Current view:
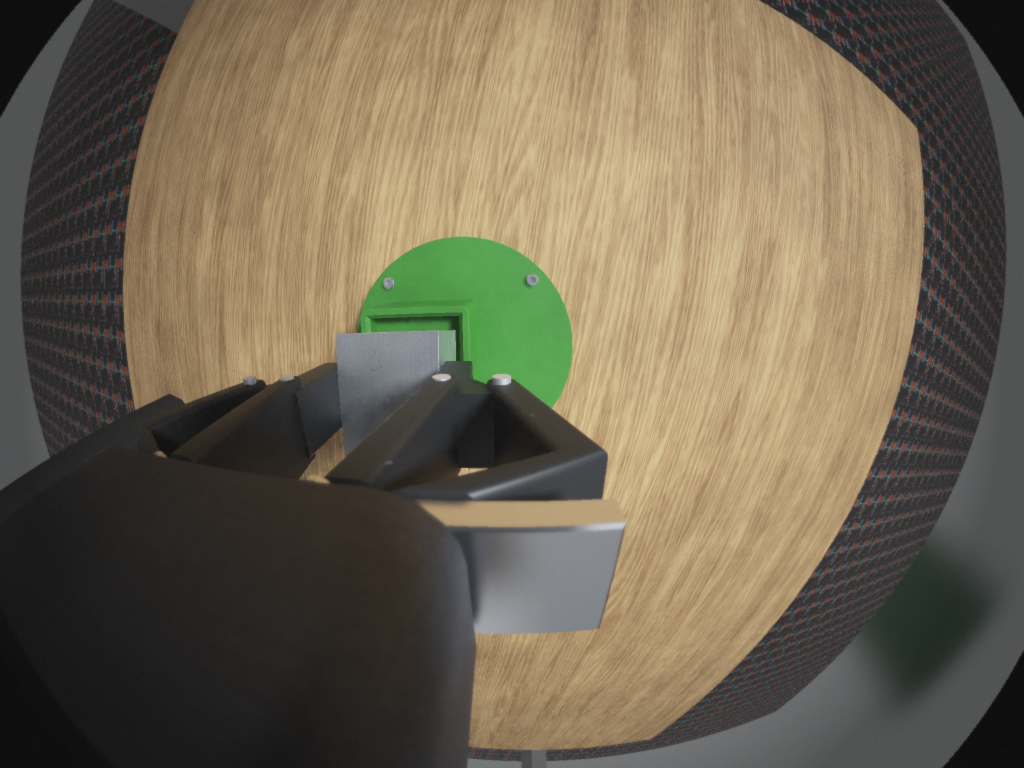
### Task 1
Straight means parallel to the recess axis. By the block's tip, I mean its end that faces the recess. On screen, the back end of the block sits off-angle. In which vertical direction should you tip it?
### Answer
Down
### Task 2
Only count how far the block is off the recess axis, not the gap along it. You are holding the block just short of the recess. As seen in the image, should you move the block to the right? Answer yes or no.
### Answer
No
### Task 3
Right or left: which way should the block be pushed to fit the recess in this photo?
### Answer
It should be pushed to the left.
